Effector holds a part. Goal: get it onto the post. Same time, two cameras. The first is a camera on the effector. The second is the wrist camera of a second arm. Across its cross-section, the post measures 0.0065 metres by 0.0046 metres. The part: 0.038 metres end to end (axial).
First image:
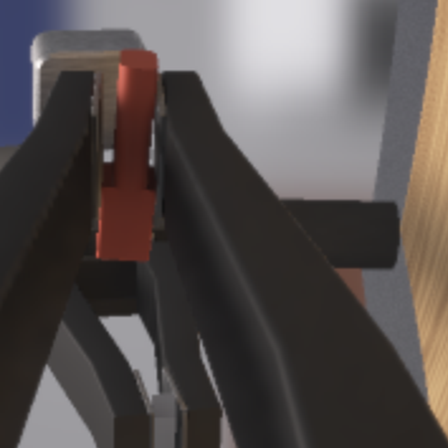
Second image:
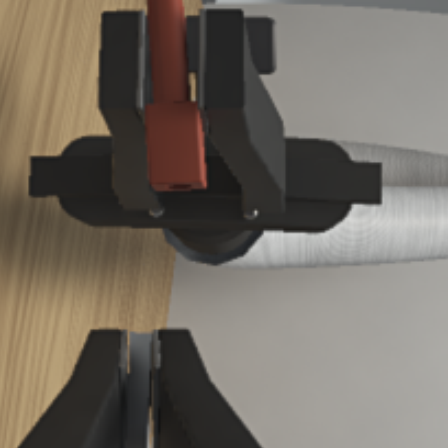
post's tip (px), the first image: (163, 405)
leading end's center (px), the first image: (122, 245)
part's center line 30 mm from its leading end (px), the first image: (135, 102)
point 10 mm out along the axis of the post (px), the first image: (165, 371)
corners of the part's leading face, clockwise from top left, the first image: (98, 230), (147, 233), (148, 262), (96, 259)
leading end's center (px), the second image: (178, 186)
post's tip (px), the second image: (141, 332)
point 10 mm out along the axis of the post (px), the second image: (143, 286)
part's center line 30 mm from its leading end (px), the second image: (168, 39)
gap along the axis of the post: 28.0 mm
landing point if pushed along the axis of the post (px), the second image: (174, 332)
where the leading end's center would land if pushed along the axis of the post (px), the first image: (122, 347)
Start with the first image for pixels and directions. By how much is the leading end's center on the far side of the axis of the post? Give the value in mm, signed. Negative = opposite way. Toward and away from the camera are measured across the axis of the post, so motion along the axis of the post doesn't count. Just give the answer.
+17.0
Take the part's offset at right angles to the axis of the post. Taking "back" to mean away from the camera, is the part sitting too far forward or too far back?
too far back
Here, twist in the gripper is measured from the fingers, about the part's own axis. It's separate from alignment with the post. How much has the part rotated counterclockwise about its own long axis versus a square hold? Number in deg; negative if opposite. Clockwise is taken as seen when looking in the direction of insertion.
0
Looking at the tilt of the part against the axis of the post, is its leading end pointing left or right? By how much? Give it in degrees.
left, 4 deg
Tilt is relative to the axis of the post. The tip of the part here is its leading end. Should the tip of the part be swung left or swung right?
It should be swung right.
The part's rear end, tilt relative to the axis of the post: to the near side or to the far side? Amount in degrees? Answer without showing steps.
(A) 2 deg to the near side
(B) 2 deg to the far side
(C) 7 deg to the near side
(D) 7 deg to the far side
D
